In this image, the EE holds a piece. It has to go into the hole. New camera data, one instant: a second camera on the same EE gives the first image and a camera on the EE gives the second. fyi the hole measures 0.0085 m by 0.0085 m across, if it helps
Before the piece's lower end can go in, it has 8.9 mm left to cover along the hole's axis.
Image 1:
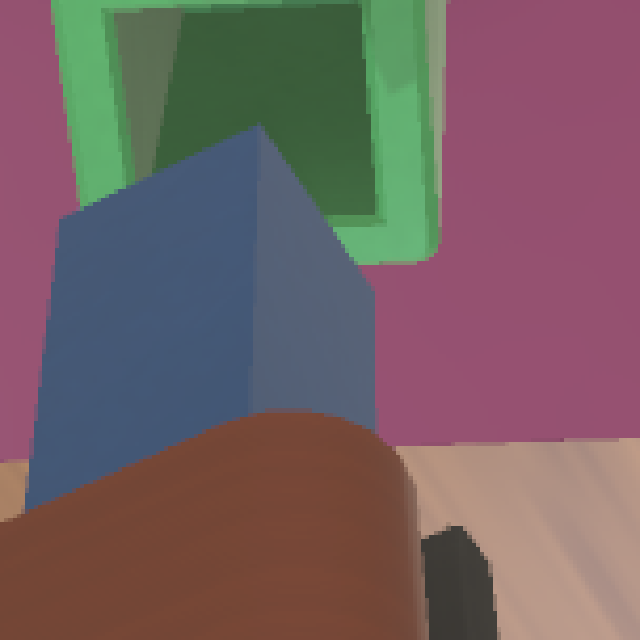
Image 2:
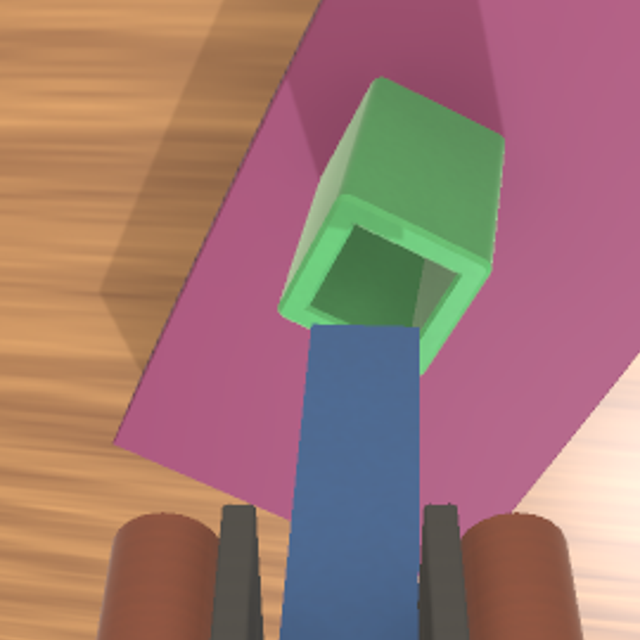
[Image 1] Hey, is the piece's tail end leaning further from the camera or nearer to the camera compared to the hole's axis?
further

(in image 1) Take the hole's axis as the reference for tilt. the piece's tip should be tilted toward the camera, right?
no

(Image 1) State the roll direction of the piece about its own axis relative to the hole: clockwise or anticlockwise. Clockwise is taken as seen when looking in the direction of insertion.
anticlockwise

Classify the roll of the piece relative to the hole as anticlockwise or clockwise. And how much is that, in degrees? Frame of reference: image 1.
anticlockwise, 24°

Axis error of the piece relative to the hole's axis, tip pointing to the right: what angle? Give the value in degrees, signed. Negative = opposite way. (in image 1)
-3

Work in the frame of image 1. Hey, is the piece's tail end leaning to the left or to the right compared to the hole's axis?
right

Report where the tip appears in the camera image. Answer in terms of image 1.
[217, 254]

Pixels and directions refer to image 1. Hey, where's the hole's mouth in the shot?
[247, 118]

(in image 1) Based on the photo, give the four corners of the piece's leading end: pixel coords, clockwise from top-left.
[59, 218], [259, 123], [373, 289], [178, 376]

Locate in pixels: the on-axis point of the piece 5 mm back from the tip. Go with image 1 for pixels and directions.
[212, 350]

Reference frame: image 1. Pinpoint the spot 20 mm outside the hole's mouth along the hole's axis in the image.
[198, 446]

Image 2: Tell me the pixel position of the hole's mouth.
[381, 291]

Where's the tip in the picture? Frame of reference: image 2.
[364, 367]

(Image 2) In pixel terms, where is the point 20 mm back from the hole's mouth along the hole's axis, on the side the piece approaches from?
[341, 469]

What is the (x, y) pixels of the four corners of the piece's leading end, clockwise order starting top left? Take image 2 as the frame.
[311, 323], [419, 327], [415, 409], [313, 406]

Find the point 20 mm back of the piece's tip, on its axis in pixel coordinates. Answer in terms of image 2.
[353, 578]

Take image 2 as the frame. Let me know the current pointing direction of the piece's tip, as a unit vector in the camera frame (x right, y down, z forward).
[0.05, -0.69, 0.72]

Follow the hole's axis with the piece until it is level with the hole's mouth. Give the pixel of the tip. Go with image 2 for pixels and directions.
[381, 295]

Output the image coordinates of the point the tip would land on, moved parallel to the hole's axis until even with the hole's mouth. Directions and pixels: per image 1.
[237, 122]

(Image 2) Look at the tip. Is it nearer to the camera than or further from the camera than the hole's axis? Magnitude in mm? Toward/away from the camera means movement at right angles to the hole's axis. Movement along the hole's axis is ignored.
further, 0.4 mm
